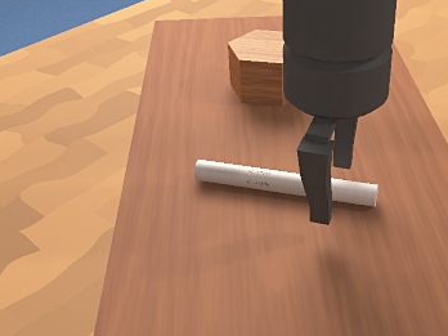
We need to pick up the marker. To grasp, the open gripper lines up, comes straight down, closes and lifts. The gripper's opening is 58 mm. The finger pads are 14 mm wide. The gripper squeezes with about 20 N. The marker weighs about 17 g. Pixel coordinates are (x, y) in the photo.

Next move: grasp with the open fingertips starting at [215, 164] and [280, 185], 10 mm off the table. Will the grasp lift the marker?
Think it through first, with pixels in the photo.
Way in: a finger hits the marker at [285, 175].
Answer: No
